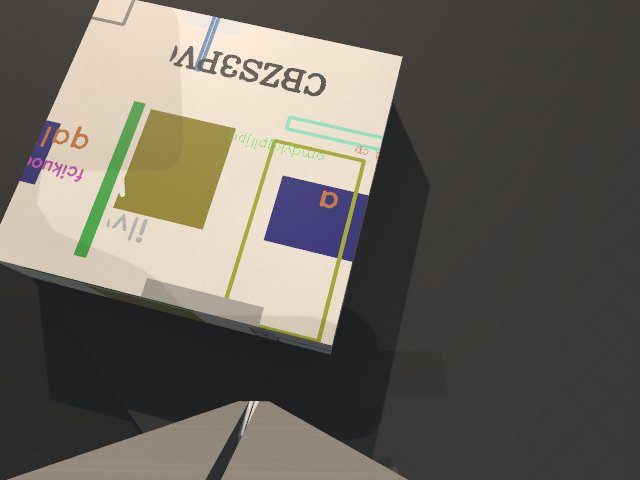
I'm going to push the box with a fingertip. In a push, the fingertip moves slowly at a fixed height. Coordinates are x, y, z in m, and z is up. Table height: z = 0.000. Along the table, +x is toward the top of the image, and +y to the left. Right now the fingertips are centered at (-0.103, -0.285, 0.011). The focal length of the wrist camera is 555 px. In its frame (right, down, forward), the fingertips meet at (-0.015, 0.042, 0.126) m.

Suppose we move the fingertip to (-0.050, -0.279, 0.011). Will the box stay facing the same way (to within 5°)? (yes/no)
no

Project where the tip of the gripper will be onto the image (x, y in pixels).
(237, 207)

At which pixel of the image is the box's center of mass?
(213, 169)
